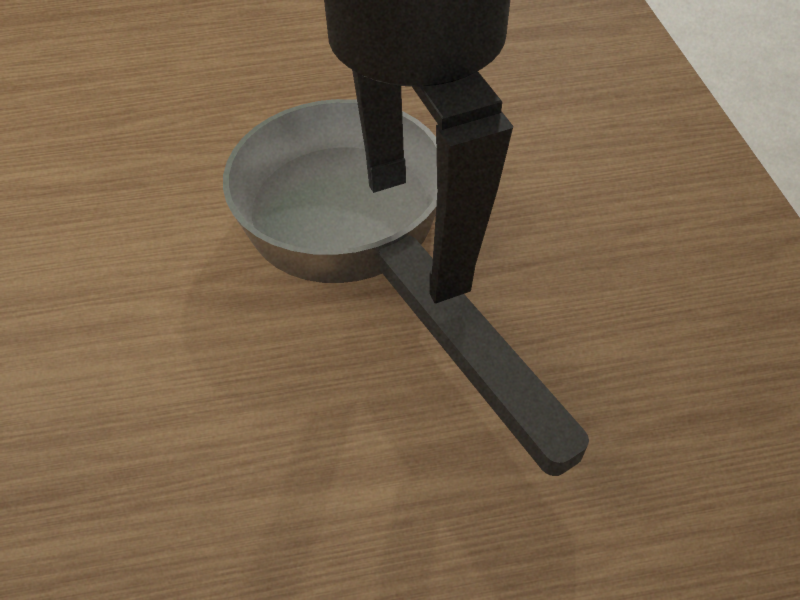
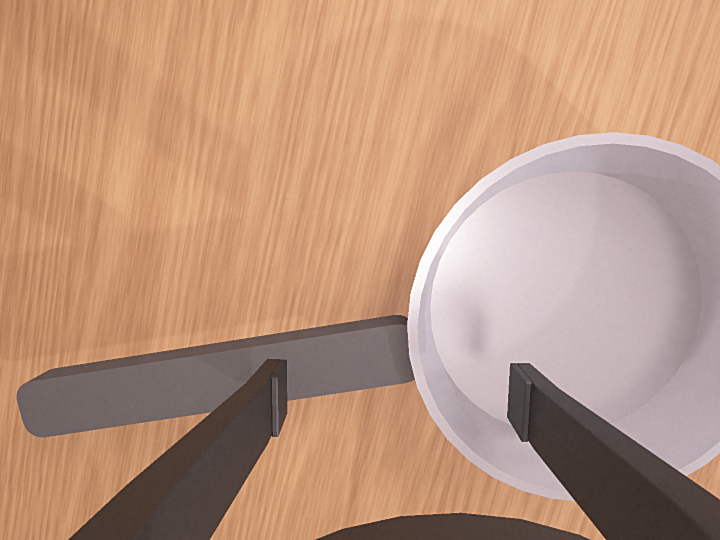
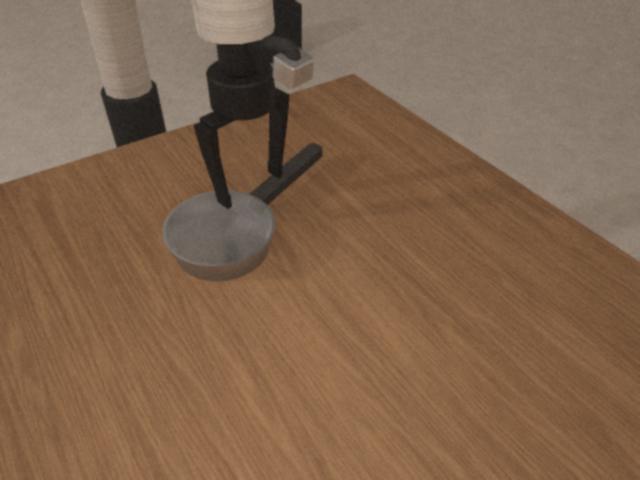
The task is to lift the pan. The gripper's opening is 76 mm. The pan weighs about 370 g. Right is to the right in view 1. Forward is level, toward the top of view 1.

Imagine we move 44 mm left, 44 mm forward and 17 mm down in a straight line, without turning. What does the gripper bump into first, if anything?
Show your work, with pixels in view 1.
Path of the gripper's tip: (416, 235) to (340, 199)
Height above the table: 37 mm to 20 mm
After 28 mm, a finger hits the pan at (426, 263).
Answer: The pan
